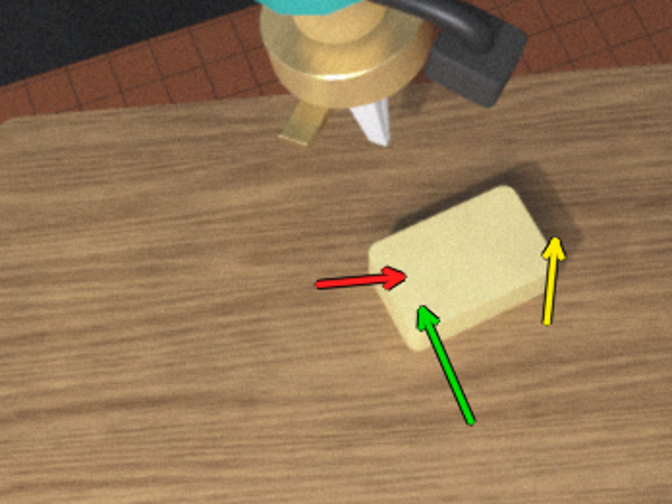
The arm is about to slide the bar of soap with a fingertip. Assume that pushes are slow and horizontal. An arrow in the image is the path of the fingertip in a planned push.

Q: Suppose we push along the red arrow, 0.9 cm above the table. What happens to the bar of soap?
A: It slides along with almost no turn.
